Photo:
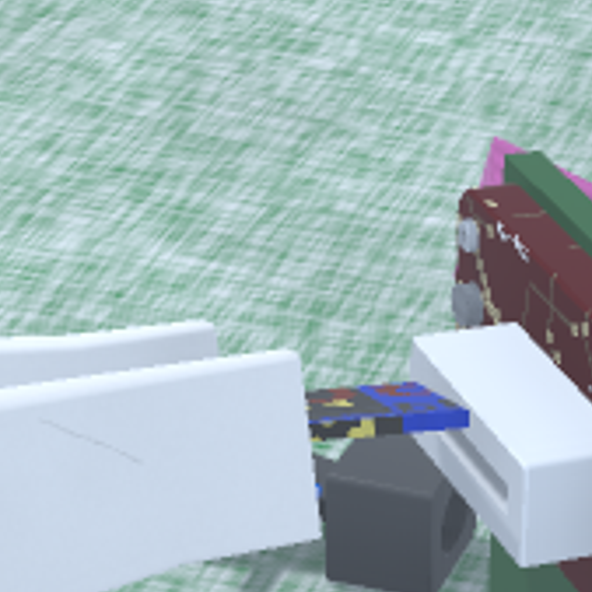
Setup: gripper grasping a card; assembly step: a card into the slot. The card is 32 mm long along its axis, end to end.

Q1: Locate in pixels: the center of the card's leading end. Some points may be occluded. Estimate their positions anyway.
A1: x=442, y=403

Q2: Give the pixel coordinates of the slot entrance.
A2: x=464, y=449

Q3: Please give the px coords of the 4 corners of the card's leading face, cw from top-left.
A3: x=416, y=381, x=469, y=409, x=470, y=427, x=417, y=398

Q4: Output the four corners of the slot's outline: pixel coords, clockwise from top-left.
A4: x=423, y=386, x=507, y=485, x=506, y=515, x=423, y=416

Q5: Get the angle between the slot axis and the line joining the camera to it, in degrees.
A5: 70°

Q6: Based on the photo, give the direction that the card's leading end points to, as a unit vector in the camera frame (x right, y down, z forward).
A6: [0.93, -0.14, 0.35]

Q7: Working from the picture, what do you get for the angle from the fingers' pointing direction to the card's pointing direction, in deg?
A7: 7°

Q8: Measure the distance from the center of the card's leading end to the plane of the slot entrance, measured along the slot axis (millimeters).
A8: 3 mm

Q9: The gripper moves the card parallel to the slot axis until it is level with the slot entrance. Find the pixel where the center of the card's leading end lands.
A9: x=464, y=400

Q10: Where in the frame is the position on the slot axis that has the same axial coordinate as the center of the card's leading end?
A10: x=442, y=453

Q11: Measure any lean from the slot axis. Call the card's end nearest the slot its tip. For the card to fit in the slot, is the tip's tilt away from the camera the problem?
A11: No

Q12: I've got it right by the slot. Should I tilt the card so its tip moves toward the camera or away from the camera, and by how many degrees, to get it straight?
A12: Tip away from the camera, 6°

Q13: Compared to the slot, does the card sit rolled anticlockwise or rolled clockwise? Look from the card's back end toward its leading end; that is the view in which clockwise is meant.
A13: anticlockwise

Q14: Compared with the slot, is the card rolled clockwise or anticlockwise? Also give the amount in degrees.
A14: anticlockwise, 19°

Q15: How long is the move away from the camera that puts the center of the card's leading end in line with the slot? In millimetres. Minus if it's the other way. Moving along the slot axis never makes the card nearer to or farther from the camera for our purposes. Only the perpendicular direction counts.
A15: 3

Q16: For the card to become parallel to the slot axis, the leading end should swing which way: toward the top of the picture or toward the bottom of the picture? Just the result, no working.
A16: up
